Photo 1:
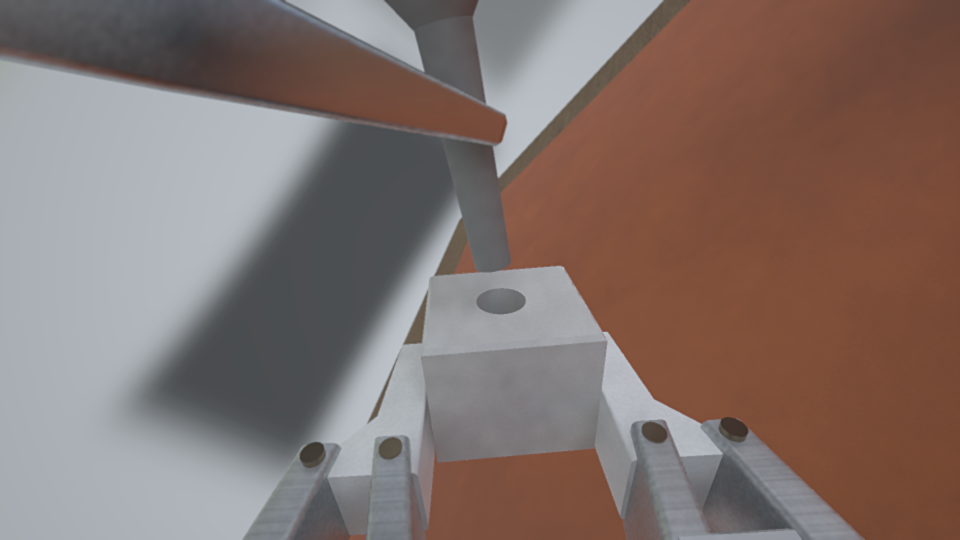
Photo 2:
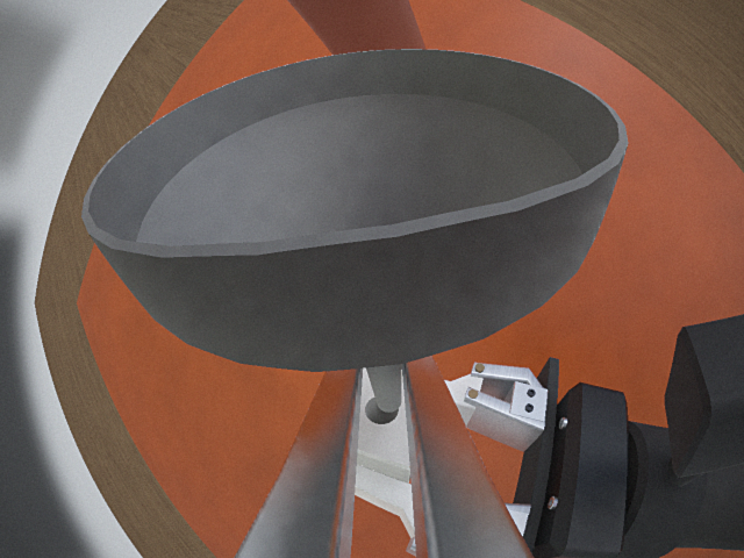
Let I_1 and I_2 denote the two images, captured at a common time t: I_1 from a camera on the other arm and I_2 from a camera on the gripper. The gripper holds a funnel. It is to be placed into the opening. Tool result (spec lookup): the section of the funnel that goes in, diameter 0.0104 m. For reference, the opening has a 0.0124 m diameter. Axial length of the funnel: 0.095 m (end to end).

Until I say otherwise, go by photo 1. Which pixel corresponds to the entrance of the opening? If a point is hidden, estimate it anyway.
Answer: [500, 300]
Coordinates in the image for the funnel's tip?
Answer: [493, 263]
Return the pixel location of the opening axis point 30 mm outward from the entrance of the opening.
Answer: [496, 181]
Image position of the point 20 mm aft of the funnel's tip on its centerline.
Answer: [475, 177]
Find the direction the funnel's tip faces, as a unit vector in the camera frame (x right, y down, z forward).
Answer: [0.21, 0.88, 0.44]
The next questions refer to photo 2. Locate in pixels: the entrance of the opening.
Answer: [381, 409]
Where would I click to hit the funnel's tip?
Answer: [389, 400]
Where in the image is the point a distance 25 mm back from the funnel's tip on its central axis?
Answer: [383, 367]
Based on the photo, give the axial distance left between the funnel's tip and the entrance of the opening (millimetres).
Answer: 12.1
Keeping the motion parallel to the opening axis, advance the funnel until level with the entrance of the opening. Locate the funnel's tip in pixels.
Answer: [388, 416]
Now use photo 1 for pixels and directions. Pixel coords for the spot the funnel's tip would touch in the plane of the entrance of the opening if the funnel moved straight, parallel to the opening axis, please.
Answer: [495, 308]
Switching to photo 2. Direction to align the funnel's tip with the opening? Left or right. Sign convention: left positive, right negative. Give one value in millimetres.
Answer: +2.6
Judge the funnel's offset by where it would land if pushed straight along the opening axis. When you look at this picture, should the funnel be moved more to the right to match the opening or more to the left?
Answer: left
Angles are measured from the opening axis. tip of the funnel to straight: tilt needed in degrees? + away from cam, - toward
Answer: -7.5°
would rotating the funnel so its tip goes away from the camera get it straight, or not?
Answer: no
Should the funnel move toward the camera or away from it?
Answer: away
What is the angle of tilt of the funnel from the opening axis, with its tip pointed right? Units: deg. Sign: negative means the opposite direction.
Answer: +3.8
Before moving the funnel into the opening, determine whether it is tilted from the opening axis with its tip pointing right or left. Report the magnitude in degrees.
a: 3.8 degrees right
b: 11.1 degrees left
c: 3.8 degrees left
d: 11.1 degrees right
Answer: a
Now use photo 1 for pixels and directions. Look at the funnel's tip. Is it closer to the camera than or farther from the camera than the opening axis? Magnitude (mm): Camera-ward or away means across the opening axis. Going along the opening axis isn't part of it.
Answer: 3.6 mm closer
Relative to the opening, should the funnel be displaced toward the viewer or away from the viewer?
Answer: Away from the viewer
